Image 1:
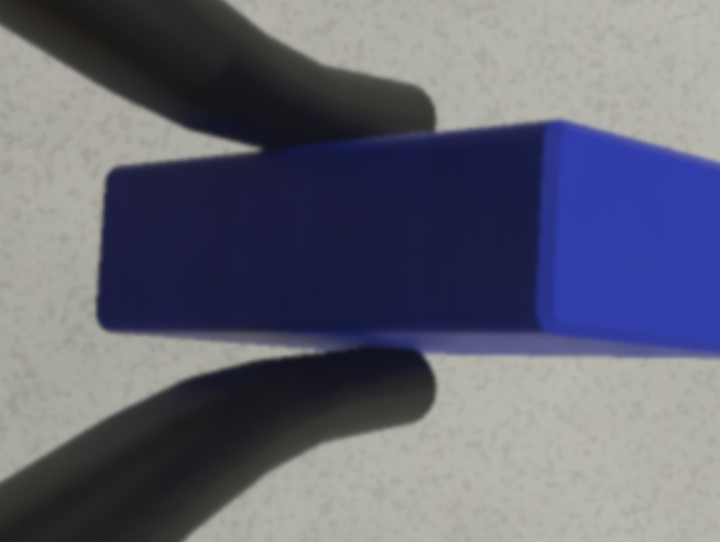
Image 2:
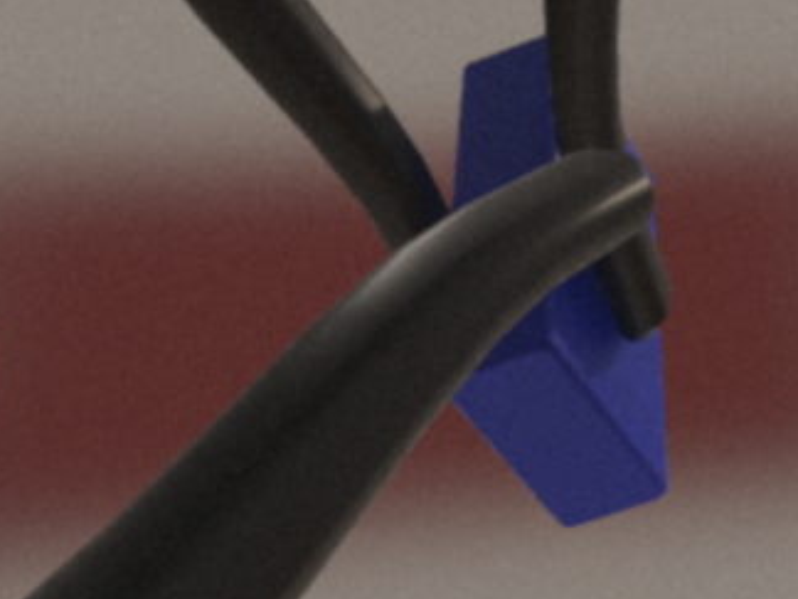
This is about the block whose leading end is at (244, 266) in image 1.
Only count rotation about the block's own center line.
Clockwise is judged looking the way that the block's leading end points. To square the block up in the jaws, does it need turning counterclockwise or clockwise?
counterclockwise
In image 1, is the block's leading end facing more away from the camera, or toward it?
away
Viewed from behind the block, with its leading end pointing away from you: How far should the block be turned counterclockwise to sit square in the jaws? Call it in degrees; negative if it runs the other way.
6.0
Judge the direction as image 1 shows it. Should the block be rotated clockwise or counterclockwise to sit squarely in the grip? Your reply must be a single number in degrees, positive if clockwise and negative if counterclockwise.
-6.0
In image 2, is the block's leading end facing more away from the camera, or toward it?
toward
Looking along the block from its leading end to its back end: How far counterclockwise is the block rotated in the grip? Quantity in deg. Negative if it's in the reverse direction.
6.0
